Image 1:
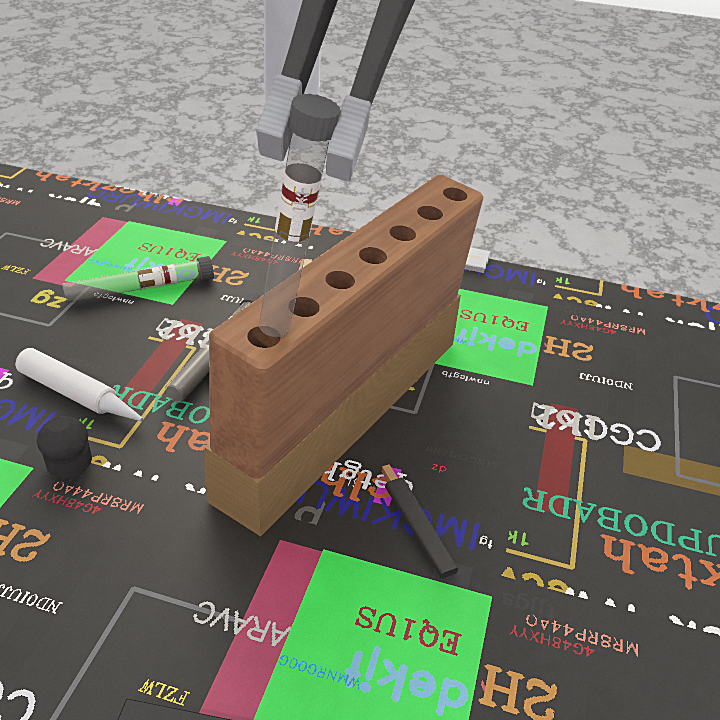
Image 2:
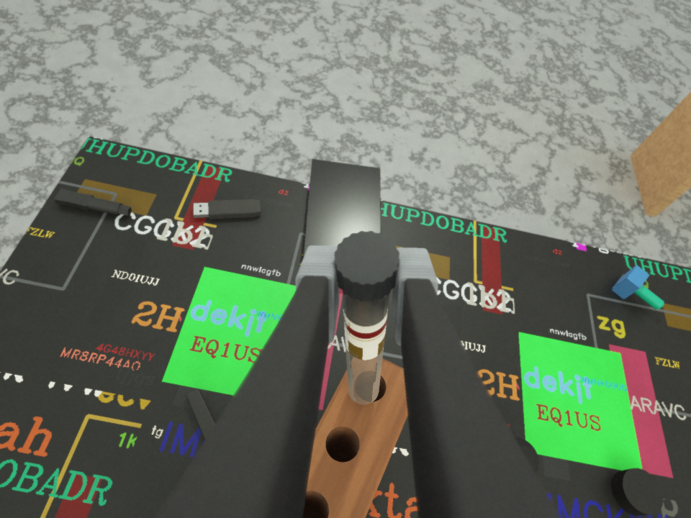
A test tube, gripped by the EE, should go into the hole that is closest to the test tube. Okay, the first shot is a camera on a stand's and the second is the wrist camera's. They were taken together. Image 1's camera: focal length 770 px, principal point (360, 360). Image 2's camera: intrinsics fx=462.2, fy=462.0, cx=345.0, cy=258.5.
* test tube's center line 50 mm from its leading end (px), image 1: (292, 233)

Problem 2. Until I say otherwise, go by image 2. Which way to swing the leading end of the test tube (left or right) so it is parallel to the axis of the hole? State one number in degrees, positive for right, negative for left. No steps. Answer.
-5
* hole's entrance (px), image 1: (263, 336)
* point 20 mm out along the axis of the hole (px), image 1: (265, 300)

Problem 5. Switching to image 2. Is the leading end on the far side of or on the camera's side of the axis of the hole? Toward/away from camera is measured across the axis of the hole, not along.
camera's side

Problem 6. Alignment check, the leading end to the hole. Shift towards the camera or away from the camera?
away
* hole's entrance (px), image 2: (370, 386)
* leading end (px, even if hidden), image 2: (363, 390)
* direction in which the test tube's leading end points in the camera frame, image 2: [0.02, 0.57, 0.82]
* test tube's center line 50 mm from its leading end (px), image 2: (364, 342)
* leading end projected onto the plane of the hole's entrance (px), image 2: (362, 392)
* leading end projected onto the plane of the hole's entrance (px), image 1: (273, 333)

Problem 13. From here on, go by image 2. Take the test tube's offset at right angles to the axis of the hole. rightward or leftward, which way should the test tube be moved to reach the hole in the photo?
rightward

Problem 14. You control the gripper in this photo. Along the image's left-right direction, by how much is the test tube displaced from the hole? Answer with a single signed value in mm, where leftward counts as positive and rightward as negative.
+2.3 mm
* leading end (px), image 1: (274, 327)
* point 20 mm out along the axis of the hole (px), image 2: (375, 369)

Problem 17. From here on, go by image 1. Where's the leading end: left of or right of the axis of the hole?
right

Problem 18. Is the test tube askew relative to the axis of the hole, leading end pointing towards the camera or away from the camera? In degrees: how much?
away, 1 deg
